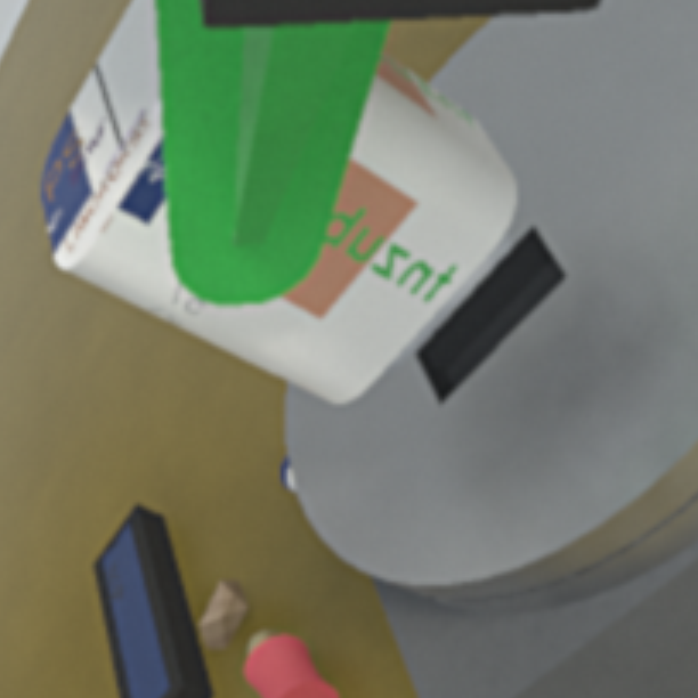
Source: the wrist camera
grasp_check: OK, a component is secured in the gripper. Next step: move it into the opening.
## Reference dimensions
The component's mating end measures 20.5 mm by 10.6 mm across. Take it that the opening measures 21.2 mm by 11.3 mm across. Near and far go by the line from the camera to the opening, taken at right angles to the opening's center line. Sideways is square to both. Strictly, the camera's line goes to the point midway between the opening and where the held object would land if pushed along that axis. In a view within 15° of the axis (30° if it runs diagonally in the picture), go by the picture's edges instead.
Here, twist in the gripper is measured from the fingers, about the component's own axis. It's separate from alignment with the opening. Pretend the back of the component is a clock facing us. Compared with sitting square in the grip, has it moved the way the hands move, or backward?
It has moved backward, 10°.
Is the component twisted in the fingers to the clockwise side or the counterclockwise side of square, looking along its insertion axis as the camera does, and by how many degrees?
the counterclockwise side, 10 degrees
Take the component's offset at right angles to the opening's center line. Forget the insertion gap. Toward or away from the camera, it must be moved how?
Away from the camera
